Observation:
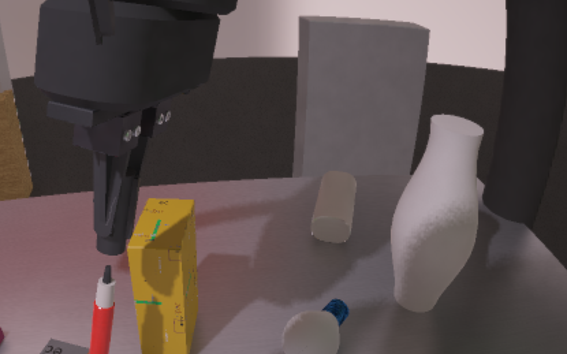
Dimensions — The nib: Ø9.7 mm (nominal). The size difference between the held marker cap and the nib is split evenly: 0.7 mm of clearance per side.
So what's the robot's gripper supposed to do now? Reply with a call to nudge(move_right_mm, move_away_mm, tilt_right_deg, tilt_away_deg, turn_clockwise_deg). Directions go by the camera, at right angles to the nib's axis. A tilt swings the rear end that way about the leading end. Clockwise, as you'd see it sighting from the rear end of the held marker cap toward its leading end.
nudge(0.0, 0.0, 0, 0, 0)
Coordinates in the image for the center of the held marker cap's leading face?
(110, 248)
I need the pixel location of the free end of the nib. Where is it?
(108, 266)
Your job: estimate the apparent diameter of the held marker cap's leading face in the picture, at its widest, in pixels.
29 px
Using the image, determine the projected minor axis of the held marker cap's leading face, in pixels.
15 px
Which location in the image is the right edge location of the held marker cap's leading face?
(125, 249)
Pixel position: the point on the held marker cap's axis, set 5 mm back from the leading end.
(111, 239)
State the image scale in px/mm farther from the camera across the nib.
1.1
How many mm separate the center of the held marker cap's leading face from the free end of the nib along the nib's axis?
10.8 mm
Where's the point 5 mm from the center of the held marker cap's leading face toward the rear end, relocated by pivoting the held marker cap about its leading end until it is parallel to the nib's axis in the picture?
(111, 239)
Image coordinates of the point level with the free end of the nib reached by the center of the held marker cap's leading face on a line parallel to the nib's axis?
(108, 266)
